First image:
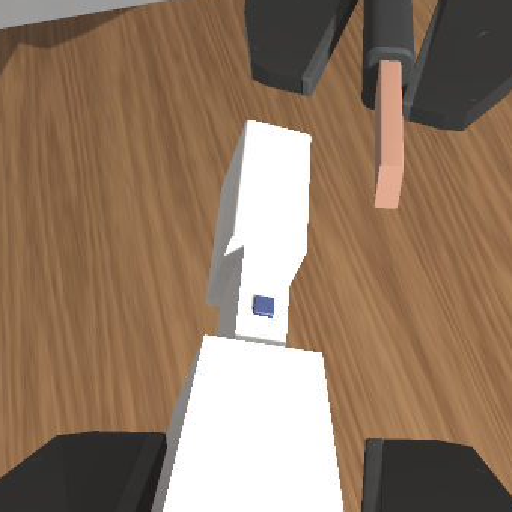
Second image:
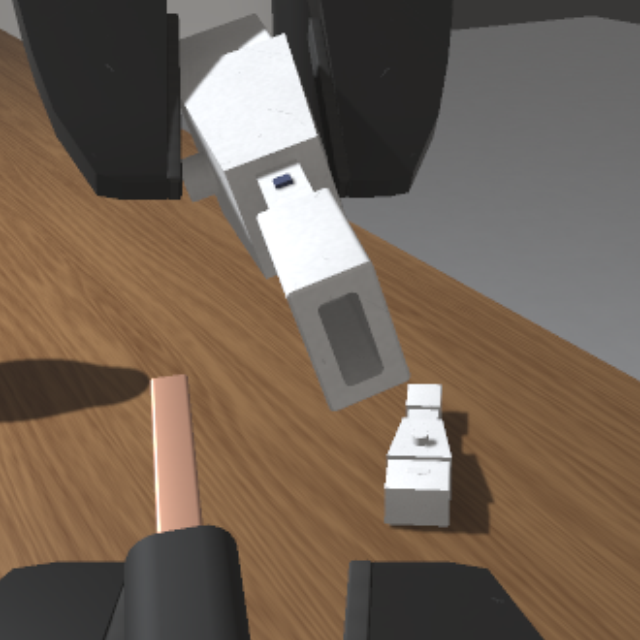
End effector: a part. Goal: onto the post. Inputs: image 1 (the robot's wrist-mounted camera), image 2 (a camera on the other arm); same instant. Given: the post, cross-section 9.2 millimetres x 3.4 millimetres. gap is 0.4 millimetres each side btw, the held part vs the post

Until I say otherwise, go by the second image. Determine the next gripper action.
Roll the part 16 degrees counterclockwise, as seen from its back end. Move the part 17.8 mm left and 2.7 mm away from the camera. Then slide it straight on.
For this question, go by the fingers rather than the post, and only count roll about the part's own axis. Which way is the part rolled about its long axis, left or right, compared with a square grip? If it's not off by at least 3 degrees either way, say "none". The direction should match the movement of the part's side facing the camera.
left
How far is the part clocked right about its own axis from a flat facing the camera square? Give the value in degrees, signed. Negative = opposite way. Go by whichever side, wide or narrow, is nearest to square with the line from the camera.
4
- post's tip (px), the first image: (388, 187)
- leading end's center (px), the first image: (264, 162)
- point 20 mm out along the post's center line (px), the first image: (390, 309)
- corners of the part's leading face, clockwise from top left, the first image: (246, 117), (312, 133), (281, 201), (220, 188)
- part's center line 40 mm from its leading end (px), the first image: (237, 457)
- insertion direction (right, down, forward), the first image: [-0.01, -0.71, 0.70]
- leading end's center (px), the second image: (351, 340)
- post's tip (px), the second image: (173, 418)
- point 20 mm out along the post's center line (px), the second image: (165, 313)
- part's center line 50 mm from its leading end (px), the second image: (267, 157)
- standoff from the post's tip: 1.2 mm
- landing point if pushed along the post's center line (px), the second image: (354, 346)
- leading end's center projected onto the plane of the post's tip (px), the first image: (265, 155)
